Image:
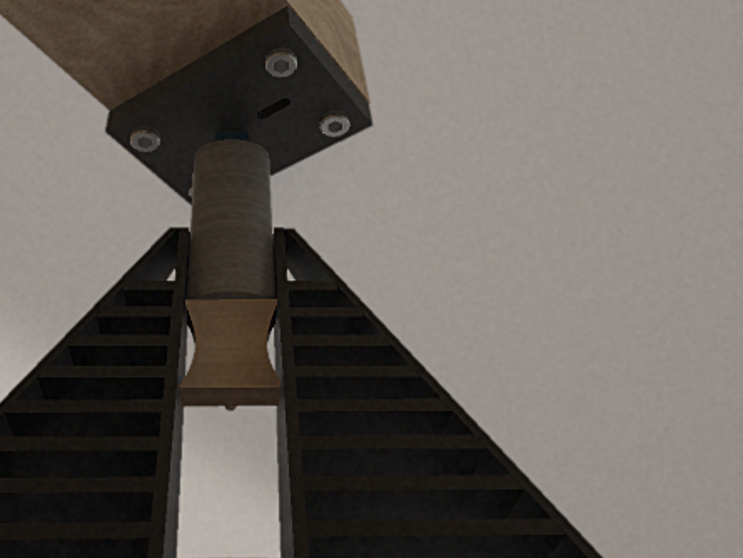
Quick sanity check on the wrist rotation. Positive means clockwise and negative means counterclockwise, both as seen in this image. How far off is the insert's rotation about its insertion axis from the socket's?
36.7°
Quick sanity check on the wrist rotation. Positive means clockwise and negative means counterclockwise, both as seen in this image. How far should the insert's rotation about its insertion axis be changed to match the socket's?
-36.7°
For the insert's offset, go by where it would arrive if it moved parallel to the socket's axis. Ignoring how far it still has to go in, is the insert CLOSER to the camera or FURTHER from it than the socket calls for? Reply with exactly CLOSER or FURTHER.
FURTHER
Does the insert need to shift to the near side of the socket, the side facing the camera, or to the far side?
near
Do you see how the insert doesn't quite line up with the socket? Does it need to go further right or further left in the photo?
It needs to go further right.
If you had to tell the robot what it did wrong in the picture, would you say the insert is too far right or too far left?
I'd say it's too far left.
